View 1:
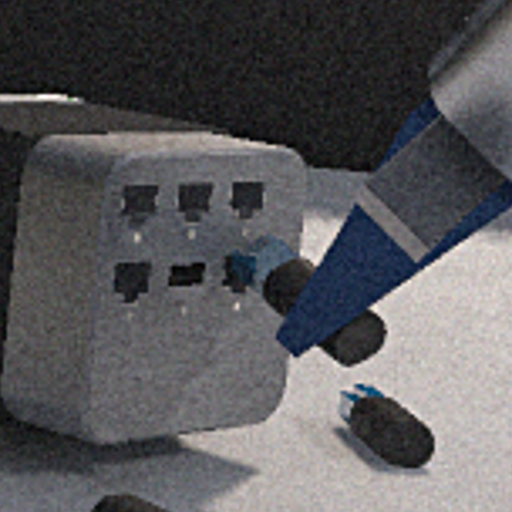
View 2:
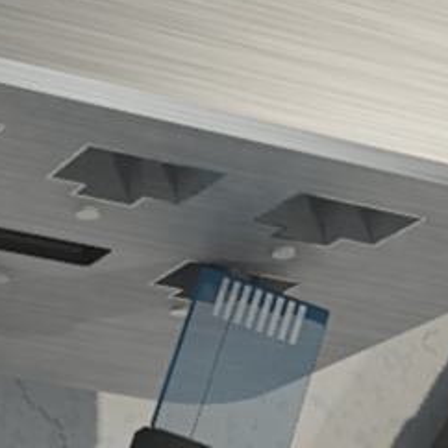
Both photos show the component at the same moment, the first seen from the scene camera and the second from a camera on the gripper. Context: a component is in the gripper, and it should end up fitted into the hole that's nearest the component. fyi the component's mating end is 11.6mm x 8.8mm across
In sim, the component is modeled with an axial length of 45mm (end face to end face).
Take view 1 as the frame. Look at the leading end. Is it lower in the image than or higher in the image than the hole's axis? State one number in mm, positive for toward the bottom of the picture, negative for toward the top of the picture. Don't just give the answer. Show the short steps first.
Leading end at (252, 253), hole at (239, 271)
Gap along the axis ≈ 2.4 mm
Pushed straight in, it lands at (244, 251)
Its miss has a component of 20.1 px toward the top of the picture
Scale that way ≈ 4.19 px/mm
Offset = 20.1 / 4.19 = 4.8 mm
Final answer: -4.8
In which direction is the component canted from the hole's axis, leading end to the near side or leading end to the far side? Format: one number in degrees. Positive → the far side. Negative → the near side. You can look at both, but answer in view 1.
12
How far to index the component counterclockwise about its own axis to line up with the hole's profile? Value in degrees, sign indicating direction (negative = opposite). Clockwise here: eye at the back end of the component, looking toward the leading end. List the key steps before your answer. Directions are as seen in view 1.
Across its leading end, its midline runs from (231, 263) to (272, 243)
Matched to the hole, that would run from (232, 252) to (271, 254)
So it's rolled about 30° counterclockwise
Final answer: -30
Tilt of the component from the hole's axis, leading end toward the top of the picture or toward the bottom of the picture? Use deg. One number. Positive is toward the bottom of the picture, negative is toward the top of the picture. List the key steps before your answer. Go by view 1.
Leading end at (252, 253)
30 mm back along its center line: (323, 310)
If it were straight, that would be at (355, 276)
The difference has a component of 40.4 px toward the bottom of the picture
At about 4.36 px/mm, that's 40.4 / 4.36 = 9.3 mm
Its back end leans asin(9.3 / 30) = 18° that way, so its leading end points toward the top of the picture
Final answer: -18
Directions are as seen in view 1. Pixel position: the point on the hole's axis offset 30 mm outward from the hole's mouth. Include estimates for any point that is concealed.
(341, 295)
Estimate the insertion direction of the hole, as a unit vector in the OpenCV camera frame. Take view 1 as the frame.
[-0.67, -0.12, 0.73]
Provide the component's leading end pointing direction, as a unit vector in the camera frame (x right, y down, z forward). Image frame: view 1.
[-0.41, -0.37, 0.83]
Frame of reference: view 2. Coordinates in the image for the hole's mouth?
(225, 283)
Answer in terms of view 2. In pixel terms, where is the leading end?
(265, 295)
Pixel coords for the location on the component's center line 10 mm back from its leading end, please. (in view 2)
(231, 401)
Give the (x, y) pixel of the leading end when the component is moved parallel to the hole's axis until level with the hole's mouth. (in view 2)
(263, 269)
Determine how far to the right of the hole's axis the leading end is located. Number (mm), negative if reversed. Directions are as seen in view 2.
3.5
